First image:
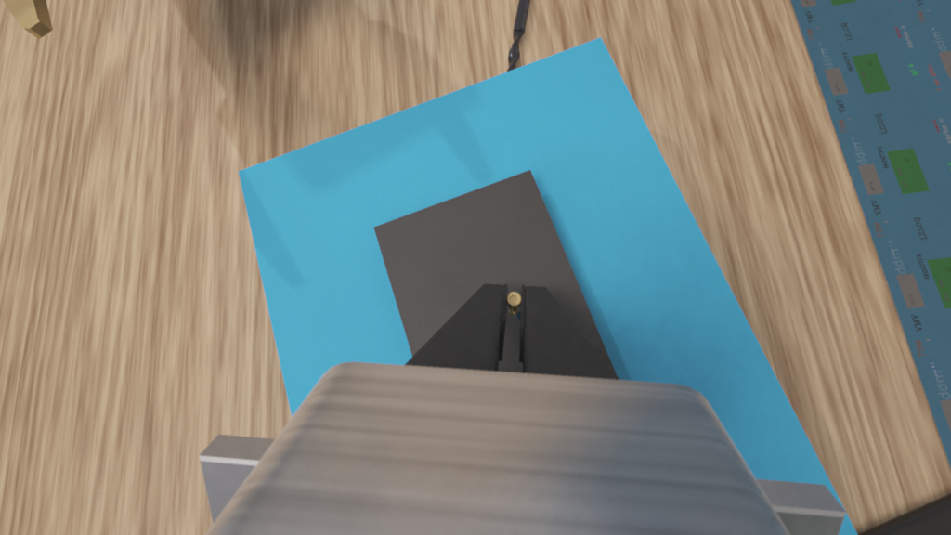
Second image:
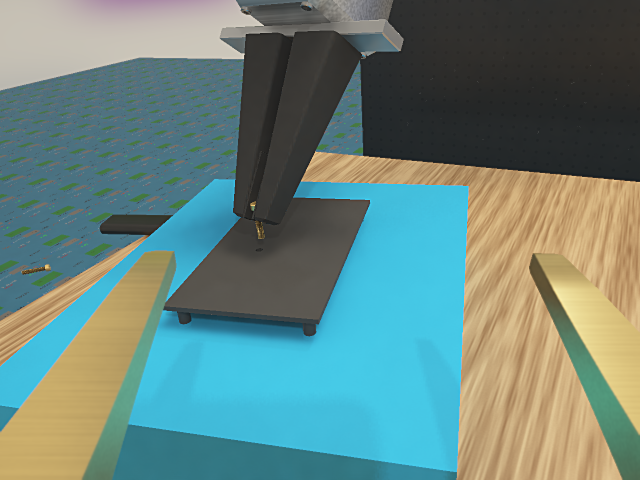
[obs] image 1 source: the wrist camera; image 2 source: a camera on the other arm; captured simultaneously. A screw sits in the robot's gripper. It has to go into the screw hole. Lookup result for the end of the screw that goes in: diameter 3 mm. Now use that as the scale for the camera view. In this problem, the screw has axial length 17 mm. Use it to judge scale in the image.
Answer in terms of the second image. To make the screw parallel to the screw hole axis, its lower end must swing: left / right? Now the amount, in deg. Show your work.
Lower end at (261, 237)
10 mm back along its center line: (257, 217)
If it were straight, that would be at (259, 217)
The difference has a component of 1.3 px left
At about 2.25 px/mm, that's 1.3 / 2.25 = 0.6 mm
Its rear end leans asin(0.6 / 10) = 3° that way, so its lower end points right
=> 3° left
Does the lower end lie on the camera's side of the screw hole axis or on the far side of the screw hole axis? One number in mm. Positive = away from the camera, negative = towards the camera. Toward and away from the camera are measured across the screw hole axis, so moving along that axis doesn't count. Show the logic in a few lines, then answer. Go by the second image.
Lower end at (261, 237), screw hole at (259, 249)
Gap along the axis ≈ 7.1 mm
Pushed straight in, it lands at (263, 251)
Its miss has a component of 2.1 px towards the camera
Scale that way ≈ 0.97 px/mm
Offset = 2.1 / 0.97 = 2.2 mm
=> -2.2
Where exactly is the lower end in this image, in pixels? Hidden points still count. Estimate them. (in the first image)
(513, 310)
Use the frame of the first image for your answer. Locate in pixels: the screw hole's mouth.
(521, 315)
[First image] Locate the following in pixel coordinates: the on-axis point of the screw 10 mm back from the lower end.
(513, 304)
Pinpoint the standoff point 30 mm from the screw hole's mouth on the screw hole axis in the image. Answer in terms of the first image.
(519, 298)
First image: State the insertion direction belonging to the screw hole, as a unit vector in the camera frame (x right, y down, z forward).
[0.11, 0.26, 0.96]
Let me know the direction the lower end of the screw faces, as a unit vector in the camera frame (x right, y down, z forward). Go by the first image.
[0.06, 0.30, 0.95]
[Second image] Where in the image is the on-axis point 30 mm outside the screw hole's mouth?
(251, 189)
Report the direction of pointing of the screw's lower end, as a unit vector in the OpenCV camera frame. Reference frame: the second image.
[0.12, 0.89, 0.44]
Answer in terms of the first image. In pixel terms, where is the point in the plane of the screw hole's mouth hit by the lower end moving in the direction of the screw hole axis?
(514, 314)
